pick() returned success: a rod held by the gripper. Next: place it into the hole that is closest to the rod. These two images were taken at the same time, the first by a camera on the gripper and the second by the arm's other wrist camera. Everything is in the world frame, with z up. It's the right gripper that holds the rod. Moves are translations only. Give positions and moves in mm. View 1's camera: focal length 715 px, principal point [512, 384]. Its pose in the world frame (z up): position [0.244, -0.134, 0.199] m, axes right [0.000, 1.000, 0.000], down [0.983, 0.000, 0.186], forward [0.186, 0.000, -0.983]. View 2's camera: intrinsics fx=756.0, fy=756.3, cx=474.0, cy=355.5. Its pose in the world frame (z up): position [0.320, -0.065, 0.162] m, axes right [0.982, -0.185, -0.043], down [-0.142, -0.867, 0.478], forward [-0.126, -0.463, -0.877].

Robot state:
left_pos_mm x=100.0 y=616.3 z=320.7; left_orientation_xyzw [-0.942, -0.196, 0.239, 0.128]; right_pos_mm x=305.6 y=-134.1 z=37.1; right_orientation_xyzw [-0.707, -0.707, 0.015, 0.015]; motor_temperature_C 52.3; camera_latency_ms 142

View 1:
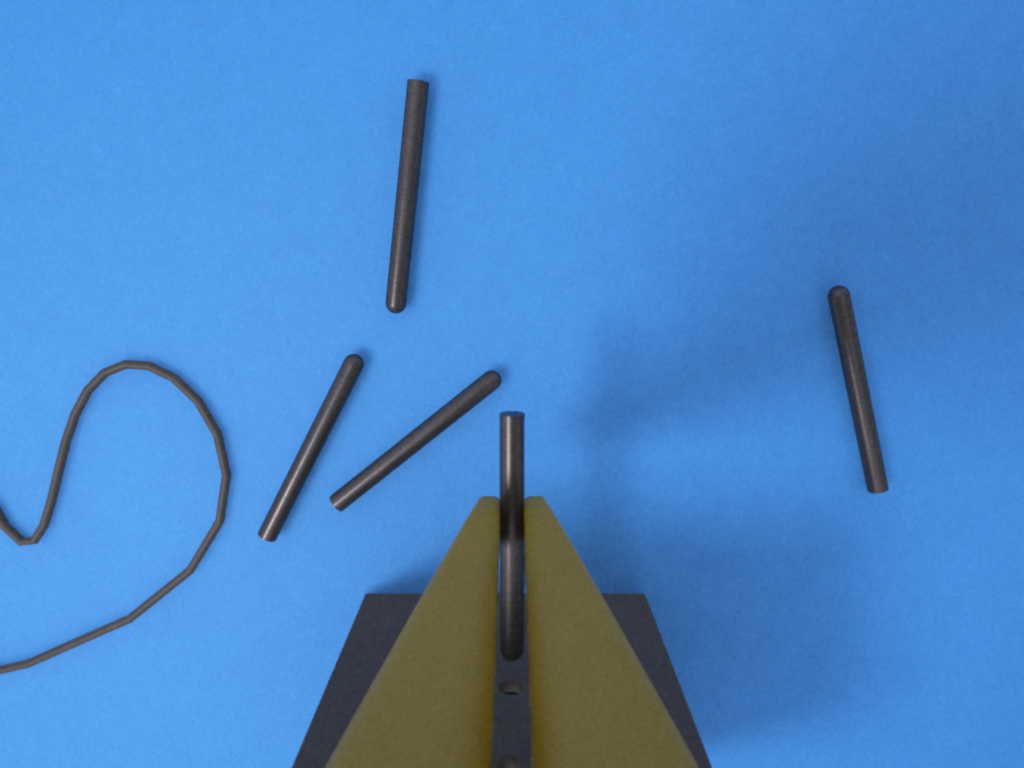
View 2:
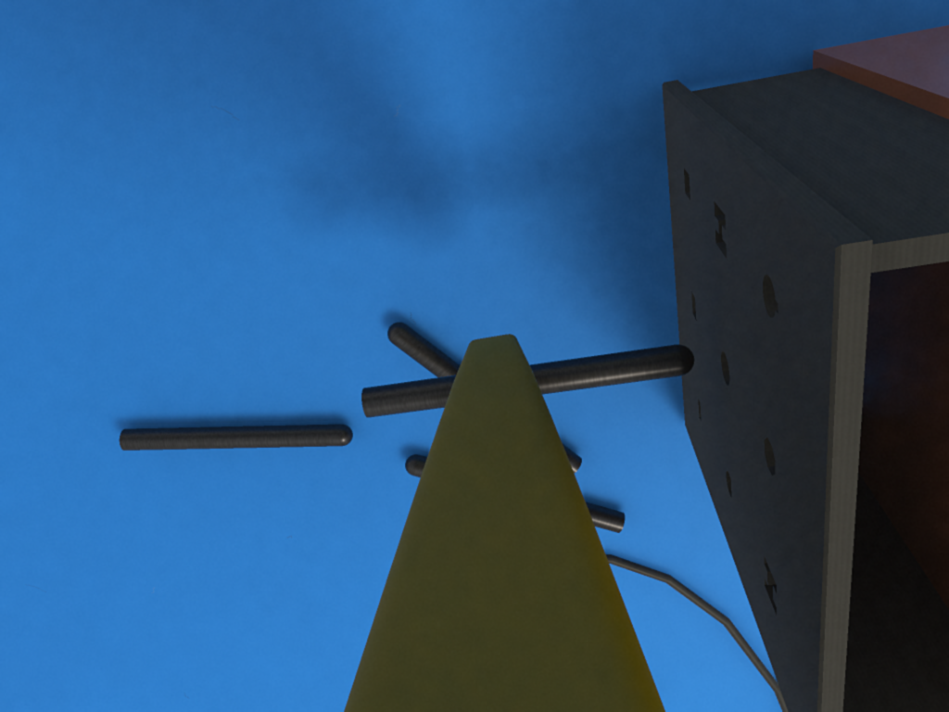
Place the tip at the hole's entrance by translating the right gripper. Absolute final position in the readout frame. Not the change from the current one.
x=310.0 y=-134.4 z=41.6
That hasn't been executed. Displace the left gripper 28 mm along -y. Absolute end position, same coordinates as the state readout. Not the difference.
x=100.0 y=588.3 z=320.7
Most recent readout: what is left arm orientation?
[-0.942, -0.196, 0.239, 0.128]
